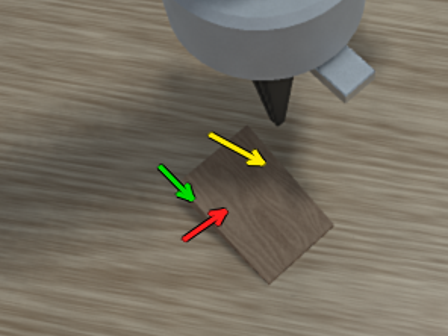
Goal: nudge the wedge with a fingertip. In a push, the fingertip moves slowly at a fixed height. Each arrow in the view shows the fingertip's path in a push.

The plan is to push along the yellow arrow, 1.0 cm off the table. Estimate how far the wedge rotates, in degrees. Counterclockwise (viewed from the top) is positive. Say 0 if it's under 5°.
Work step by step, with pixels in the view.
The push goes from (210, 135) to (262, 162).
In the view, it goes mostly right.
The center of mass is at (247, 197).
The push's line passes above the center of mass.
Pushing right, above the center of mass, turns it clockwise.
Answer: -24
